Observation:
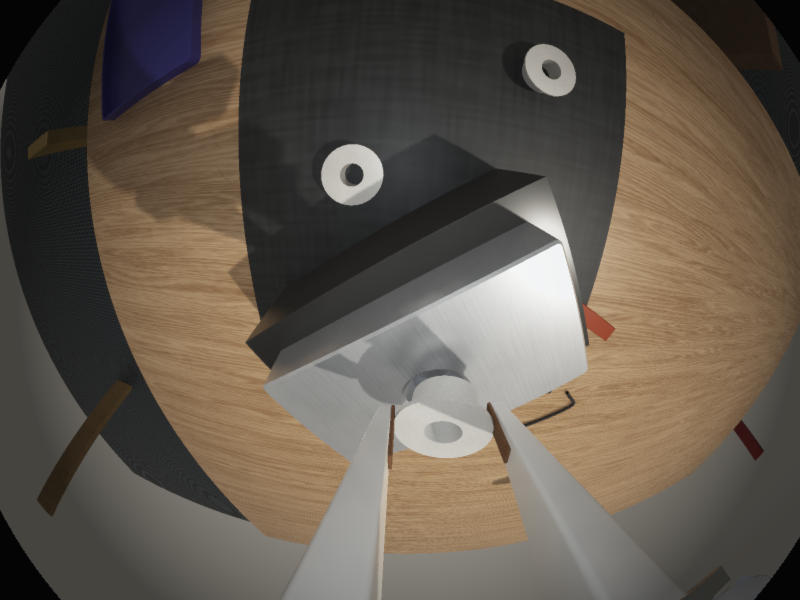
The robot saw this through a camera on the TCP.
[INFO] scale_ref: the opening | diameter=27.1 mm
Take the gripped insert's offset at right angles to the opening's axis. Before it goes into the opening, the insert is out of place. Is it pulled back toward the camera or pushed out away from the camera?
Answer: Pulled back
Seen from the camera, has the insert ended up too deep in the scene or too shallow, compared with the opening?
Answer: Too shallow
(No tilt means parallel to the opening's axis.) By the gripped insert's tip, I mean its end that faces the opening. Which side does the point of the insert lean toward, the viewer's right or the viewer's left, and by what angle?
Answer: The viewer's right, 10°
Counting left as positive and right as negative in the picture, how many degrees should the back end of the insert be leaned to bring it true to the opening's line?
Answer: -10°
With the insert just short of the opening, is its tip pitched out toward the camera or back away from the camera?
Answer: Back away from the camera
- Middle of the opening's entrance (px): (436, 395)
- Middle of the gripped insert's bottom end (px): (446, 399)
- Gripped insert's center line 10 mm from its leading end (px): (444, 419)
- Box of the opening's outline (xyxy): [405, 372, 467, 414]
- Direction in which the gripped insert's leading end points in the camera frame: [0.16, -0.46, 0.87]
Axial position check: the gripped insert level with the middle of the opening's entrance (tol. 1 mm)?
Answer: No
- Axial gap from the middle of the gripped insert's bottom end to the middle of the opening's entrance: 9.3 mm
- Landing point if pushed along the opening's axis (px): (443, 383)
